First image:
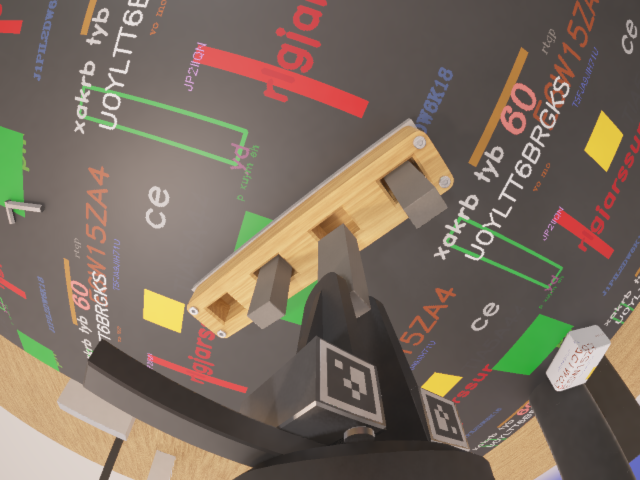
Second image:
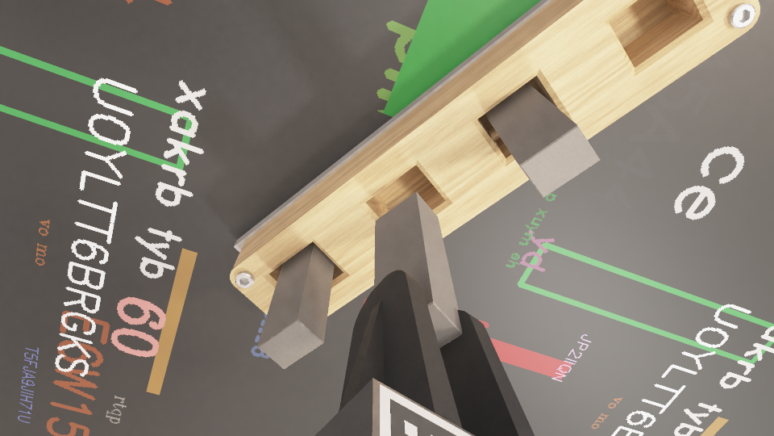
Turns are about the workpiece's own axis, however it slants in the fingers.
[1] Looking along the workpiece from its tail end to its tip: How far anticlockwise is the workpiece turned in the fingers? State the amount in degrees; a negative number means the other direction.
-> -14
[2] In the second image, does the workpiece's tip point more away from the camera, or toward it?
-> Away
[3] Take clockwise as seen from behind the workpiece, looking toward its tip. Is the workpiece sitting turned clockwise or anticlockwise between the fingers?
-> Clockwise
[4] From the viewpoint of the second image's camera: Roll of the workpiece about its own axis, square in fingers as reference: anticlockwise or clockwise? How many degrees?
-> 14° clockwise
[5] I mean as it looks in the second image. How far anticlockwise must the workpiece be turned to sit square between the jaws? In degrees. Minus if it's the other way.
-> 14
